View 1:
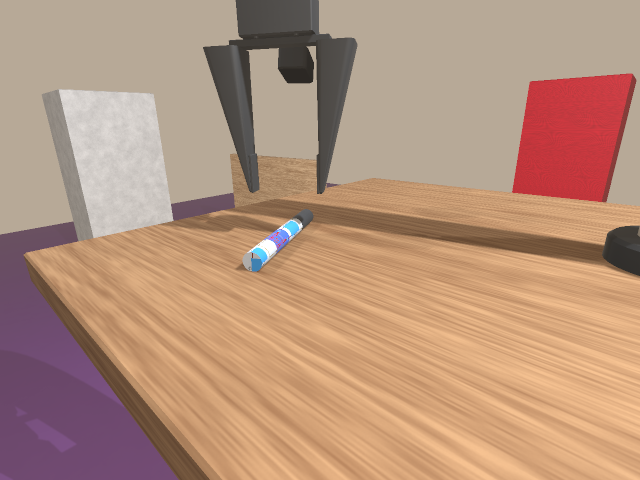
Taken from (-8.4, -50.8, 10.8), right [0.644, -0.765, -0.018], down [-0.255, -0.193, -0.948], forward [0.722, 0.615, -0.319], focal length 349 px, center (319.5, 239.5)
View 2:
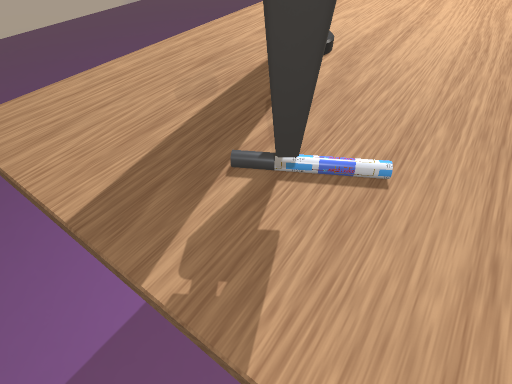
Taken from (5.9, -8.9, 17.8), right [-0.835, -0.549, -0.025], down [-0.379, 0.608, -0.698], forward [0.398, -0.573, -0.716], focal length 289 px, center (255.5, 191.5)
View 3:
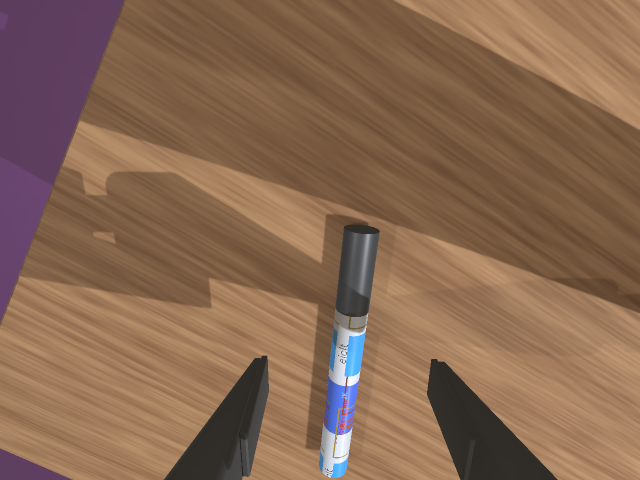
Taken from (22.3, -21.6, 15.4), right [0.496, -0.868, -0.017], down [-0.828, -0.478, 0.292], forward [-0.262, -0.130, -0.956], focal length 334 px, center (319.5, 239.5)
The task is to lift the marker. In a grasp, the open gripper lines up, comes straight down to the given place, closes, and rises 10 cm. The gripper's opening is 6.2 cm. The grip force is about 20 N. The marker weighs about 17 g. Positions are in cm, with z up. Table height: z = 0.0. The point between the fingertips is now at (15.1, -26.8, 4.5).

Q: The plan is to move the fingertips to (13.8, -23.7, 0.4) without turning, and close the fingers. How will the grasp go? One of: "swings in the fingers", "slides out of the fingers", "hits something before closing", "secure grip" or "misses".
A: hits something before closing

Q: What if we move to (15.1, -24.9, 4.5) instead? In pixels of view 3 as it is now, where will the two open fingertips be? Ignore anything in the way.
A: (224, 352) and (387, 355)

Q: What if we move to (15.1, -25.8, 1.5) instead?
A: (261, 322) and (393, 324)
